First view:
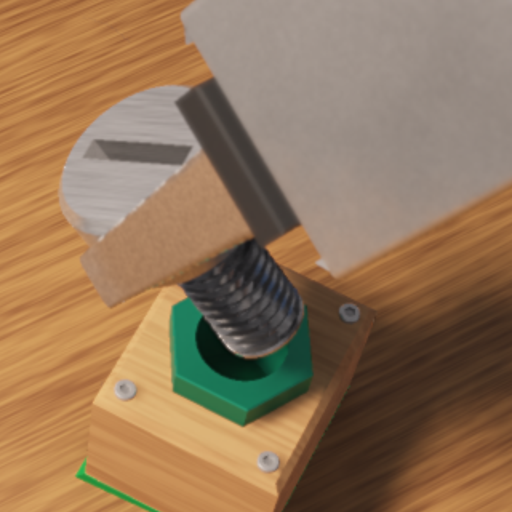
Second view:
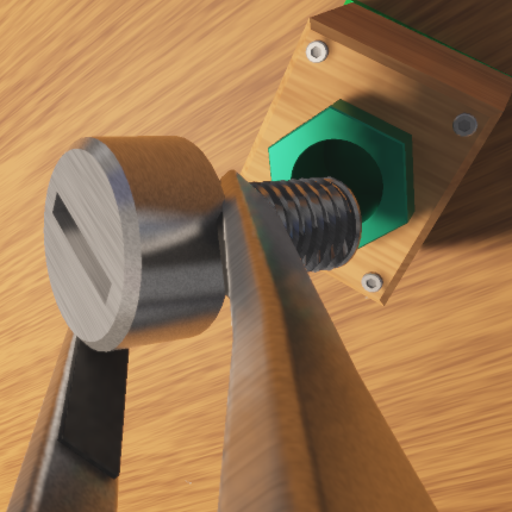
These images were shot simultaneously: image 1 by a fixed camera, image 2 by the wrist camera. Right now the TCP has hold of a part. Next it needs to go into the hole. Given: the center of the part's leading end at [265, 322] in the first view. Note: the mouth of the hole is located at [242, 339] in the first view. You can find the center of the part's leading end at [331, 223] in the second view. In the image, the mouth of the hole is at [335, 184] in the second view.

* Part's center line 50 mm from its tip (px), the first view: [157, 179]
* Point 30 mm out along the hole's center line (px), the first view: [259, 272]
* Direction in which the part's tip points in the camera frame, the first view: [0.47, 0.54, 0.70]
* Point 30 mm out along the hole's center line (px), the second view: [295, 227]
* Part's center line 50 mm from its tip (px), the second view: [122, 241]
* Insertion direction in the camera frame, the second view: [0.44, -0.34, 0.83]
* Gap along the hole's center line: 15.3 mm
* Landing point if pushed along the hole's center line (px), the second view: [349, 202]
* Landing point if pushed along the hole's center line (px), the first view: [256, 355]
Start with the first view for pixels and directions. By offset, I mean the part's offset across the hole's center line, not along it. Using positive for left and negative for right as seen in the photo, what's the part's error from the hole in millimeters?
-4.0 mm
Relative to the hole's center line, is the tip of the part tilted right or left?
Right
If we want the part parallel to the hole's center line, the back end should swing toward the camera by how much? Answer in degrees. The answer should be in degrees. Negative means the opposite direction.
3
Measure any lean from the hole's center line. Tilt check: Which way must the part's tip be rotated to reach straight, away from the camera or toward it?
The tip must be rotated 3° away from the camera.
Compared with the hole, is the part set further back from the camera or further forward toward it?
Further forward
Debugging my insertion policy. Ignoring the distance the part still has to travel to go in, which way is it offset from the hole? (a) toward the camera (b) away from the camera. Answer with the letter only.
a
